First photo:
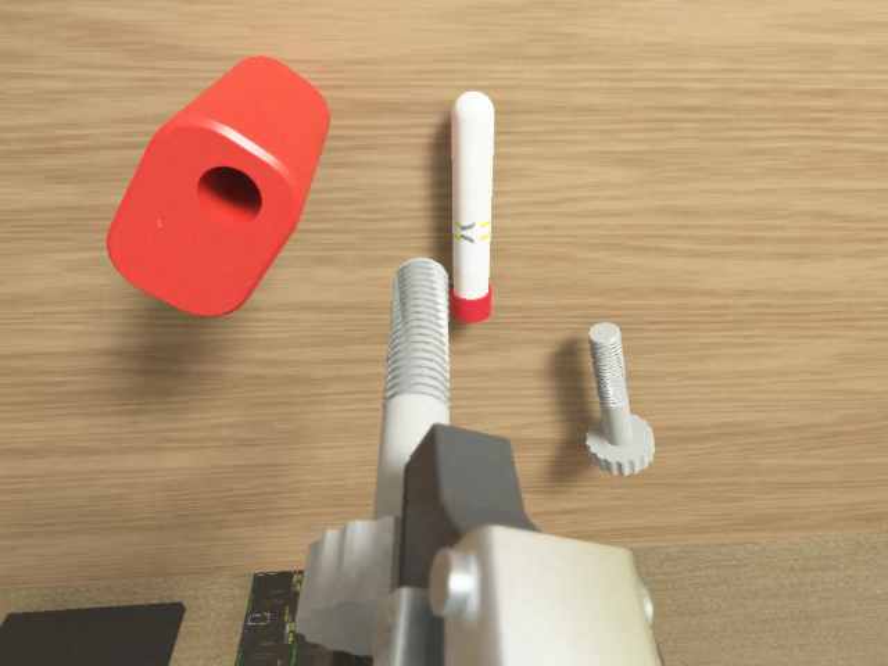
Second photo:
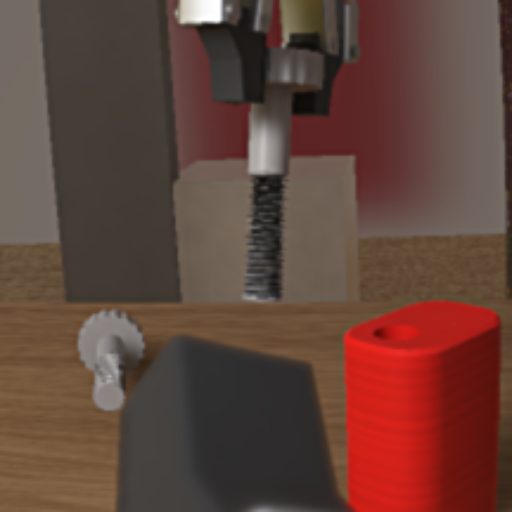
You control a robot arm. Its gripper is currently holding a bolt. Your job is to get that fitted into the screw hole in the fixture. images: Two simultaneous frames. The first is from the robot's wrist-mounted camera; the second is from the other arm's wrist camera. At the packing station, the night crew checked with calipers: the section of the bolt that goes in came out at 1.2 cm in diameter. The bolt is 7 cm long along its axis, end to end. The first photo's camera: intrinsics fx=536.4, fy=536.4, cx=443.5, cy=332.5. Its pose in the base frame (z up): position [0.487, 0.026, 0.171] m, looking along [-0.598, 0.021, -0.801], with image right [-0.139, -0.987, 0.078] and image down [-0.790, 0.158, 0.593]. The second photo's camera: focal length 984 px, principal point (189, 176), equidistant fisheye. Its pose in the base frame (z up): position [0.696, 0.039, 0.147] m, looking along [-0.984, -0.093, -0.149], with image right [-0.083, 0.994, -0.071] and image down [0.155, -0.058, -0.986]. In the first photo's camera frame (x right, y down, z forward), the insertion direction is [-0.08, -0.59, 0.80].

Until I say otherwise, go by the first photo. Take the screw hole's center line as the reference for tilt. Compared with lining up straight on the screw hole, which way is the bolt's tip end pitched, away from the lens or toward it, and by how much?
Toward the lens, 11.3°

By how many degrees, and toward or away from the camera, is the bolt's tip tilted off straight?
11.3 degrees, toward the camera.
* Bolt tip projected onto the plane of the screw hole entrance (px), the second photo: (263, 314)
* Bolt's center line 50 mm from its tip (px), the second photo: (270, 123)
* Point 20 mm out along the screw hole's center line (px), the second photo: (394, 259)
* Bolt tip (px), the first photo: (421, 277)

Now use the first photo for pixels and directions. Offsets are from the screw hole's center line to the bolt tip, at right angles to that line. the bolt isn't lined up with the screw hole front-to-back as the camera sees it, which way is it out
back, away from the camera

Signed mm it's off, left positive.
-41.7 mm

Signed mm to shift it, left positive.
41.7 mm
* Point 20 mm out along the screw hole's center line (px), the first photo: (201, 241)
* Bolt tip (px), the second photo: (262, 299)
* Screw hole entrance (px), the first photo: (229, 196)
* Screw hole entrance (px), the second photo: (396, 332)
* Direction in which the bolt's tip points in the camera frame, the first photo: [0.00, -0.73, 0.68]
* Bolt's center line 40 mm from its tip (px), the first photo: (414, 434)
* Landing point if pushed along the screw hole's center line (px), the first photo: (420, 267)

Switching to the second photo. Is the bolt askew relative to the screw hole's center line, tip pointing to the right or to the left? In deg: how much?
Left, 5.4°

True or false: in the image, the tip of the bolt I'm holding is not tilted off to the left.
False
